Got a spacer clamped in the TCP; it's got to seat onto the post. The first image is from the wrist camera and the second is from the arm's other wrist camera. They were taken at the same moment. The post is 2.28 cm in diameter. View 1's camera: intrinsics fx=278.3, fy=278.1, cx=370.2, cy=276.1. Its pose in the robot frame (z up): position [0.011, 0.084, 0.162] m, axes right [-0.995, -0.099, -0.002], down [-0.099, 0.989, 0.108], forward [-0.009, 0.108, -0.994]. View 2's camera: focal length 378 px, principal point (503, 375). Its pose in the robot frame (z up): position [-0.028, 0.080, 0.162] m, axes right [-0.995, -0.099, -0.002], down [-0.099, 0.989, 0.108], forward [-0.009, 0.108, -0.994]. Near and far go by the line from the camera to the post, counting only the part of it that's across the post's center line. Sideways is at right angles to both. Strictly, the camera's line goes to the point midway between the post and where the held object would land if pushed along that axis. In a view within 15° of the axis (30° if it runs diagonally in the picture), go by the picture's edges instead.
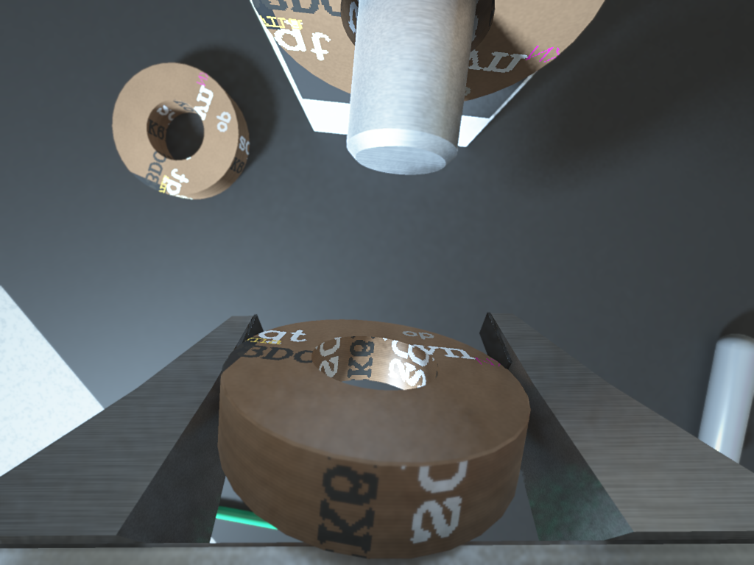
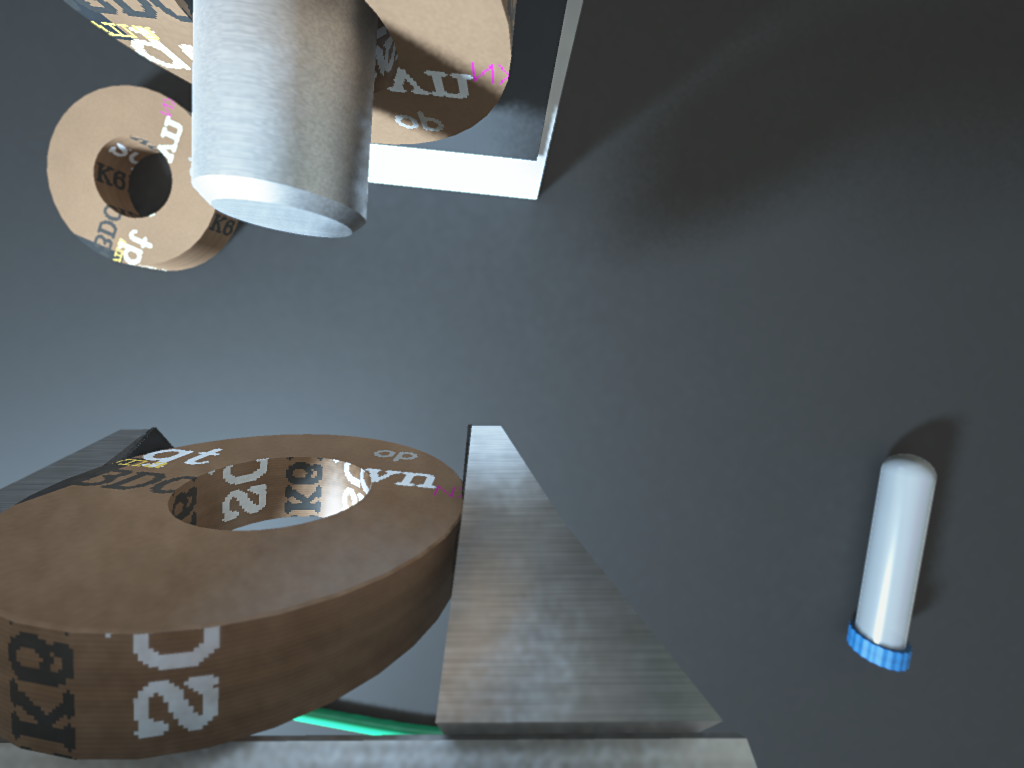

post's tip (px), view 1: (399, 162)
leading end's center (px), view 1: (375, 357)
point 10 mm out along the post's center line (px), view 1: (394, 210)
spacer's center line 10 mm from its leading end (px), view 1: (370, 397)
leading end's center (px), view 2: (281, 485)
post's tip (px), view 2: (287, 220)
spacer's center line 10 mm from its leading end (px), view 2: (279, 540)
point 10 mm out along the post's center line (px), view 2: (284, 286)
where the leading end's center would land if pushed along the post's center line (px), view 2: (291, 224)
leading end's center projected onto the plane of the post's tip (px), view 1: (395, 165)
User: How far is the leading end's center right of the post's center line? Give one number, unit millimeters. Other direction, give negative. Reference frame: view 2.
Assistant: +0.6
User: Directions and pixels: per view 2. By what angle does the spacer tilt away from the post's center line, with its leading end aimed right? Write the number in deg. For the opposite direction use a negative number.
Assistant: 0
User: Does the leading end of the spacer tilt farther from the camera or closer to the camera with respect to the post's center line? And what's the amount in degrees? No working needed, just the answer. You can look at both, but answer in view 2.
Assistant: 0 deg
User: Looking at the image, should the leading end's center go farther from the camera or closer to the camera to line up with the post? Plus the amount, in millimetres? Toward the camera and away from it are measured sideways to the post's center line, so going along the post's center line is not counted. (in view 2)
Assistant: closer, 2.5 mm
